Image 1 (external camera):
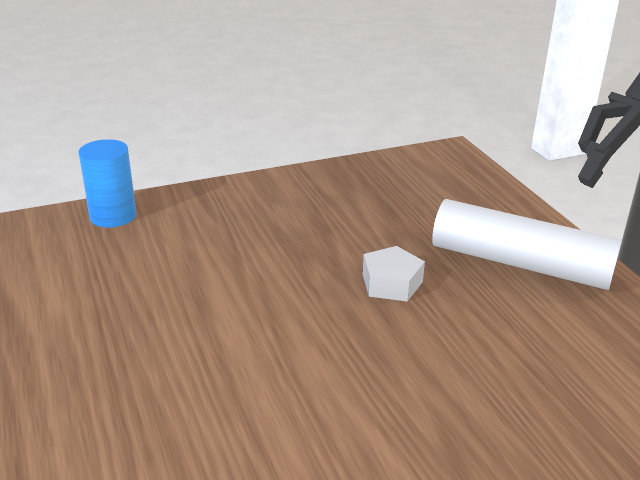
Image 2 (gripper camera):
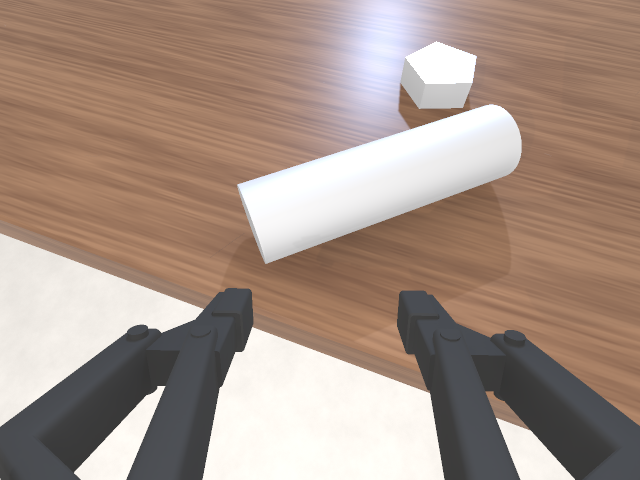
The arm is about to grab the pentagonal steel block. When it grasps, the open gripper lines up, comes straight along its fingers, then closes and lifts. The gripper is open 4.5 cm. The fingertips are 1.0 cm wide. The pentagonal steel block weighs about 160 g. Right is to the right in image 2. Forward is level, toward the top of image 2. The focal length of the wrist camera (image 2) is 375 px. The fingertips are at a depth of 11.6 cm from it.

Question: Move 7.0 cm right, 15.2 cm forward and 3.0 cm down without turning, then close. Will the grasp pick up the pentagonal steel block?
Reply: Yes.

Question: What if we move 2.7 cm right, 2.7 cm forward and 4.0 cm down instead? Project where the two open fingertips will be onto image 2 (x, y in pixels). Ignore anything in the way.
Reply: (335, 282) and (437, 283)
